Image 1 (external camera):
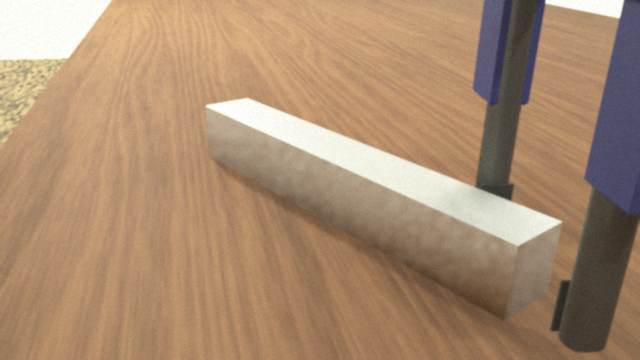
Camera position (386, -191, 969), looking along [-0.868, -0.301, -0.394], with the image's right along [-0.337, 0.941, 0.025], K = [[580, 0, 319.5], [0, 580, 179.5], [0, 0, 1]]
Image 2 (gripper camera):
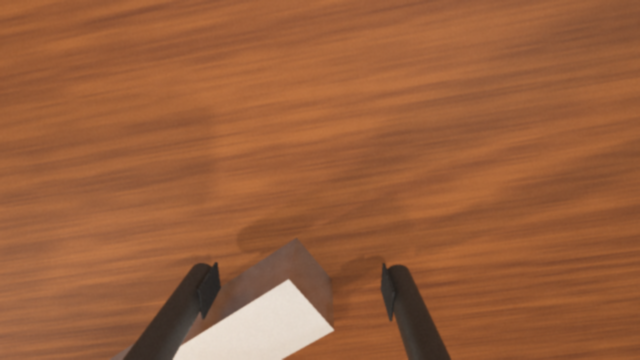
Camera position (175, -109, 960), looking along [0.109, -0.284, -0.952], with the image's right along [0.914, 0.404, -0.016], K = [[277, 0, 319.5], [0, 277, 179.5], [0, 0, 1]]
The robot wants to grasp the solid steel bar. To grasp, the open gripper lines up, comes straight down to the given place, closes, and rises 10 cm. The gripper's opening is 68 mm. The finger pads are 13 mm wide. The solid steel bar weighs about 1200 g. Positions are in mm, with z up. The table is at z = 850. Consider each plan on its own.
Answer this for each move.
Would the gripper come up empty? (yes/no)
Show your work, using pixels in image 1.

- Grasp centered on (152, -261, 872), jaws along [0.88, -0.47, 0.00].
Open fingertips: (285, 184) and (393, 149)
Their height above the table: 22 mm
Way in: clear.
The fingers overlap it by 7 mm from their tips.
Width at the pads: 27 mm
Once gripped, the pads press on it head-on.
Weight: about 1200 g
Center of mass: (341, 180), 1 mm horizontally from the middle of where it's gripped
The pads can hold that.
Answer: no

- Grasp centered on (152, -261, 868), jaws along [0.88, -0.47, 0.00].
Open fingertips: (284, 193) and (392, 157)
Their height above the table: 18 mm
Way in: clear.
The fingers overlap it by 11 mm from their tips.
Width at the pads: 27 mm
Once gripped, the pads press on it head-on.
Weight: about 1200 g
Center of mass: (341, 180), 2 mm horizontally from the middle of where it's gripped
The pads can hold that.
Answer: no
